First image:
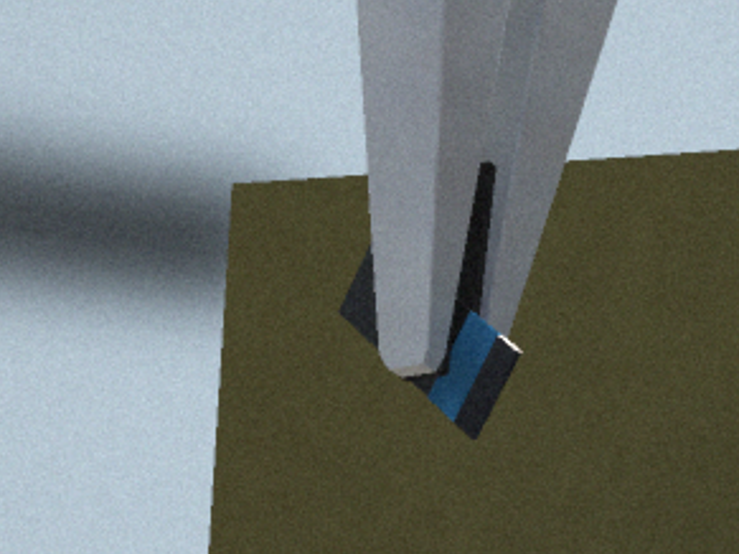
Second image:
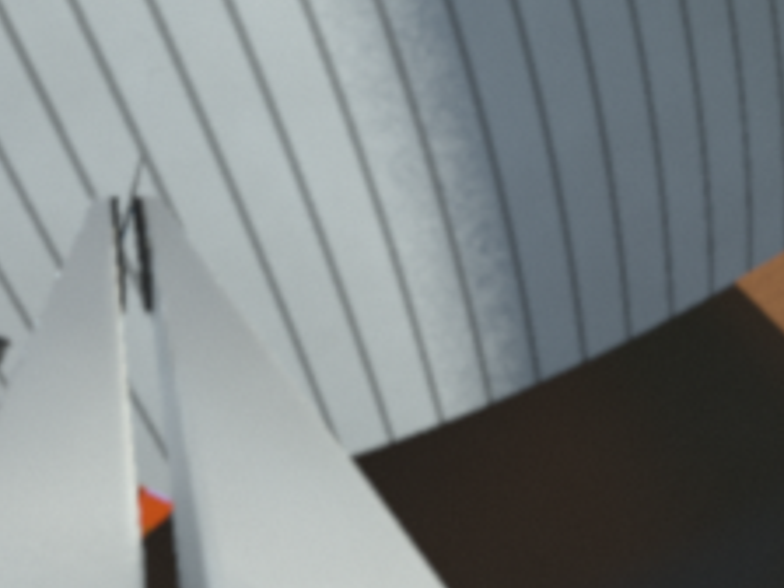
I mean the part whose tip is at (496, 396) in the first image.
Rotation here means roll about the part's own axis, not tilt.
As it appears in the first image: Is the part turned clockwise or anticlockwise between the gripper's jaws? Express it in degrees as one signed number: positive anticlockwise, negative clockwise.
15.7
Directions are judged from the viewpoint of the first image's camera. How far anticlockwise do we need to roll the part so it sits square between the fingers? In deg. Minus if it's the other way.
-15.7
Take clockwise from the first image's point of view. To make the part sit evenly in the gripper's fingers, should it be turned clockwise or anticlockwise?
clockwise
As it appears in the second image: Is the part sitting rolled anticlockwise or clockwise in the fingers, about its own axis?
clockwise
